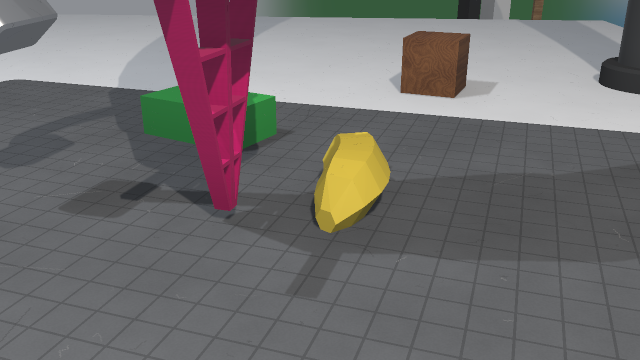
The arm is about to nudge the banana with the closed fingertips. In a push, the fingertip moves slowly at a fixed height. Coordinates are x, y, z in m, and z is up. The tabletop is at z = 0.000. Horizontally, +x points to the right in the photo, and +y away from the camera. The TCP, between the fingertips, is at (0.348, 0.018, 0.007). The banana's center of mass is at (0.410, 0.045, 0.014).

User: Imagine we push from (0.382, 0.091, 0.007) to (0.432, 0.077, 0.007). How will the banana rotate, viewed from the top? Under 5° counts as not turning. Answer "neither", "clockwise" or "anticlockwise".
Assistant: clockwise
